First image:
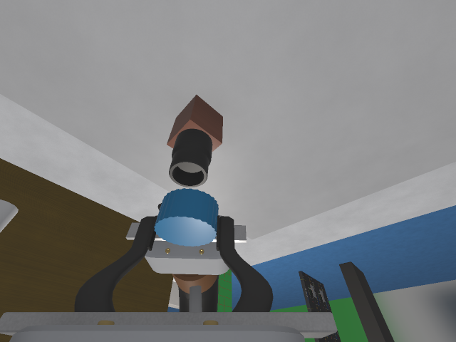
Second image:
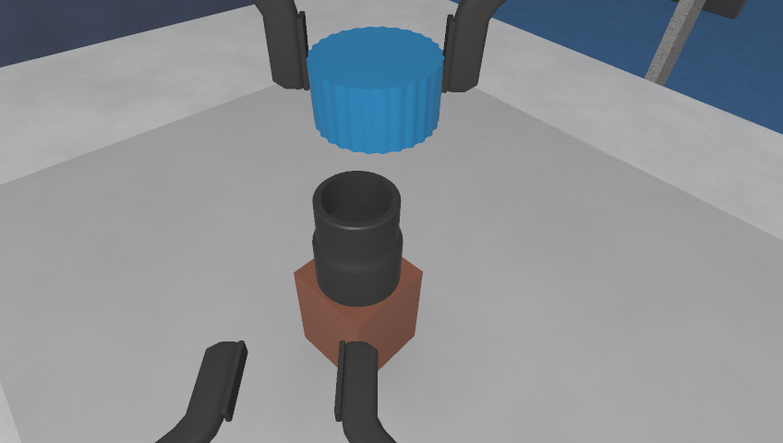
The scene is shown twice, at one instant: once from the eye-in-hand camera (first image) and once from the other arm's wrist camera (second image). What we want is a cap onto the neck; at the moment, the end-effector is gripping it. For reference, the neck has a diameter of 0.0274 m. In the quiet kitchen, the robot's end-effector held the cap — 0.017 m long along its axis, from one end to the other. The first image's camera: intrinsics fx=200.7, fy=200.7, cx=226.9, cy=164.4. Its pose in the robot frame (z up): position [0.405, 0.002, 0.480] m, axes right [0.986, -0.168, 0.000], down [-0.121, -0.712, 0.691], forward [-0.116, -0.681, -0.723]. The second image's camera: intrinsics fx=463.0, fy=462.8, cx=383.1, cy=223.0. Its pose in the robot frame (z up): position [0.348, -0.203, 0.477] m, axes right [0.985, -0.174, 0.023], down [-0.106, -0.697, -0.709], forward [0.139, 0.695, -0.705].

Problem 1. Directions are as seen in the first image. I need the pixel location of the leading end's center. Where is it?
(190, 205)
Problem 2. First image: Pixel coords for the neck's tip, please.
(188, 175)
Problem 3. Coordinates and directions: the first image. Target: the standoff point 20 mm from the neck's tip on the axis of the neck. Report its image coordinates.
(183, 198)
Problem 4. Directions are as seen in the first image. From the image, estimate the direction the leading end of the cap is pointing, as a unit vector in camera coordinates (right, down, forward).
[0.03, -0.70, 0.72]
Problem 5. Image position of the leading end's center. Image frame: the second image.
(376, 116)
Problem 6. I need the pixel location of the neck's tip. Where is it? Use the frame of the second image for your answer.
(356, 197)
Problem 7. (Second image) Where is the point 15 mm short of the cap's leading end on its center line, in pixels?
(375, 64)
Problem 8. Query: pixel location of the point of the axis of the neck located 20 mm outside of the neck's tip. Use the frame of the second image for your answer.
(355, 143)
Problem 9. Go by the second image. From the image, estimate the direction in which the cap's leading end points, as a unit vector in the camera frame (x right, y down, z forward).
[0.01, 0.70, 0.71]
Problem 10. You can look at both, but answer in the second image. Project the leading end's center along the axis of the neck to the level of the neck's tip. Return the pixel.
(375, 192)
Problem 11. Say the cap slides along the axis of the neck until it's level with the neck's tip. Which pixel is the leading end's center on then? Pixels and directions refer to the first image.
(196, 173)
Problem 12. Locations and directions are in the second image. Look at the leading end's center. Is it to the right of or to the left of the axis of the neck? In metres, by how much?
right, 0.006 m
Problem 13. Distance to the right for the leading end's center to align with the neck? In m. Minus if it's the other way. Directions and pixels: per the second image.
-0.006
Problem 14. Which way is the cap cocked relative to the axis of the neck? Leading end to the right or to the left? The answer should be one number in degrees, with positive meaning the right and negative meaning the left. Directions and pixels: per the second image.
+2
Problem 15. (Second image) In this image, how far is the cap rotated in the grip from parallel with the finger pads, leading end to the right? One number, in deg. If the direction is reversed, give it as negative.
+2
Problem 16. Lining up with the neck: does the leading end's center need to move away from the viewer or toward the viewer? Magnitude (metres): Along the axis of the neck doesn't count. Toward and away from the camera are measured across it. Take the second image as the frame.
toward, 0.002 m
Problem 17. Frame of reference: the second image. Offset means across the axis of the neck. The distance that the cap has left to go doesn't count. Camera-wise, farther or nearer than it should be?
Farther
